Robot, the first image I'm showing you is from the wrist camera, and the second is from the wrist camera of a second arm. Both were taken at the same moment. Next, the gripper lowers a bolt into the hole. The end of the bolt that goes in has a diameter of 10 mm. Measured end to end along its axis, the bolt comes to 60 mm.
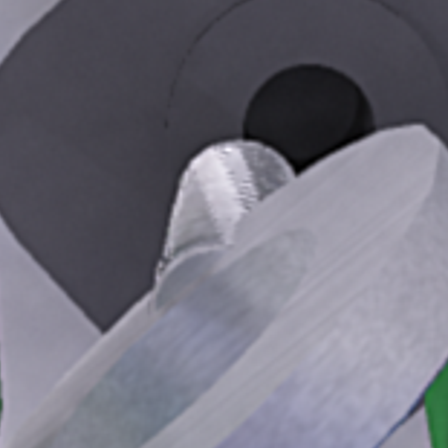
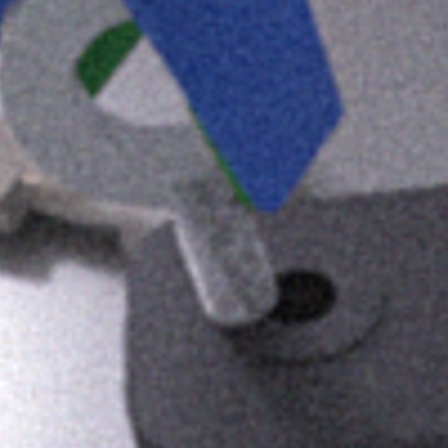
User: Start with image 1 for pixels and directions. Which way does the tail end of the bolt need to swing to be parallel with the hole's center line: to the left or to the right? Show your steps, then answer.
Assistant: Tip at [240, 198]
30 mm back along its center line: [218, 332]
If it were straight, that would be at [247, 283]
The difference has a component of 28.4 px to the left
At about 15.5 px/mm, that's 28.4 / 15.5 = 1.8 mm
Its tail end leans asin(1.8 / 30) = 3° that way, so its tip points to the right
So: right

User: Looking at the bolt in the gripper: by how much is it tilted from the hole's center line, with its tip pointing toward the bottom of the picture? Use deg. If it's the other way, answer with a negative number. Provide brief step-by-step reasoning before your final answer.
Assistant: Tip at [240, 198]
30 mm back along its center line: [218, 332]
If it were straight, that would be at [247, 283]
The difference has a component of 49.8 px toward the bottom of the picture
At about 15.14 px/mm, that's 49.8 / 15.14 = 3.3 mm
Its tail end leans asin(3.3 / 30) = 6° that way, so its tip points toward the top of the picture
So: -6

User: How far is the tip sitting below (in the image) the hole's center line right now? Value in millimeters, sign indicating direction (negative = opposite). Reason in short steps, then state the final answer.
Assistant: Tip at [240, 198], hole at [308, 130]
Gap along the axis ≈ 1.0 mm
Pushed straight in, it lands at [240, 195]
Its miss has a component of 65.1 px toward the bottom of the picture
Scale that way ≈ 12.37 px/mm
Offset = 65.1 / 12.37 = 5.3 mm
So: 5.3

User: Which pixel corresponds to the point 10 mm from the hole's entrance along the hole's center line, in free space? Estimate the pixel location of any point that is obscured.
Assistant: [315, 150]

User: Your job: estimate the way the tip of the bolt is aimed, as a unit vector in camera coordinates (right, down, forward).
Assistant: [0.06, -0.36, 0.93]

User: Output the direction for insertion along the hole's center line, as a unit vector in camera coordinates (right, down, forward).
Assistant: [0.00, -0.26, 0.97]

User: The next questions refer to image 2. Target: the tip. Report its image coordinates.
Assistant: [241, 297]

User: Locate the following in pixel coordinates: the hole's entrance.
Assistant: [297, 295]

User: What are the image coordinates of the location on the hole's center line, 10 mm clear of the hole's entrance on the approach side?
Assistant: [289, 240]

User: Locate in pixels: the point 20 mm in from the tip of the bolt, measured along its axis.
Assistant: [203, 191]

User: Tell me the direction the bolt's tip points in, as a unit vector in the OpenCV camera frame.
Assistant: [0.30, 0.81, 0.50]

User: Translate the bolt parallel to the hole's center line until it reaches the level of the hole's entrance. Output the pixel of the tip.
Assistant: [242, 303]

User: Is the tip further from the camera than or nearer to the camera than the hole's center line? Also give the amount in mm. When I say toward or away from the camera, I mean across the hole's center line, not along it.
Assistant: further, 0.1 mm

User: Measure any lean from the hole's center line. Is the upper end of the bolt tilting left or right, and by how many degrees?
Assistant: Left, 7 degrees

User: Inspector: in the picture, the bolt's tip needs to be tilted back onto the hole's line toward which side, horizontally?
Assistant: Left
